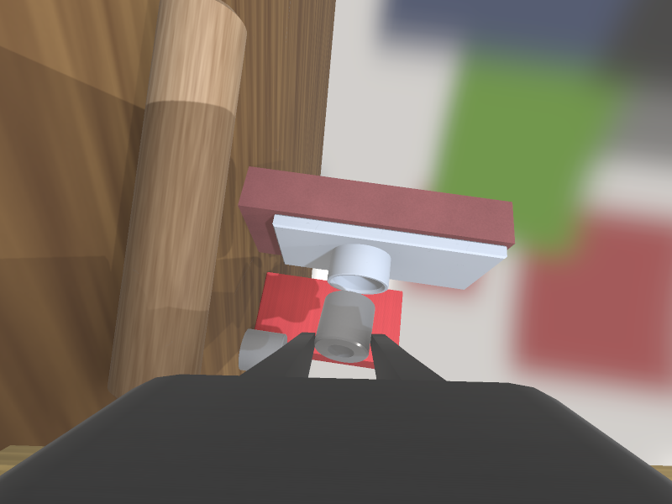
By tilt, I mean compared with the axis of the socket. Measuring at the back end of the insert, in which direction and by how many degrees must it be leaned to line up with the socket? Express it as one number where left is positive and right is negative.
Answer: -3°

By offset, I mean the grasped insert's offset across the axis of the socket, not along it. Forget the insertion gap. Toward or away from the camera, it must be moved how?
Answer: Away from the camera

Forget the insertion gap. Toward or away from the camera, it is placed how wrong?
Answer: Too much toward the camera

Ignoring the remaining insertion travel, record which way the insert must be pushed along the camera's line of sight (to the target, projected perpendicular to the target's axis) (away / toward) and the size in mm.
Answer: Away, 3.8 mm

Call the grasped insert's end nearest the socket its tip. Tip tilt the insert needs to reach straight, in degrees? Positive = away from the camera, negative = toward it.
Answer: -16°

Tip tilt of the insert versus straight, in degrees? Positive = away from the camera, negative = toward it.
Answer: +16°

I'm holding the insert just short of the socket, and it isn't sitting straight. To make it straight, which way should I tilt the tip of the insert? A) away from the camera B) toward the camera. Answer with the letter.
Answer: B

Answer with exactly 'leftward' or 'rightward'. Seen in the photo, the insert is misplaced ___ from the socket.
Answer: leftward

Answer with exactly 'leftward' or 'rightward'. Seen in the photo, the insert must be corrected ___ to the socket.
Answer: rightward
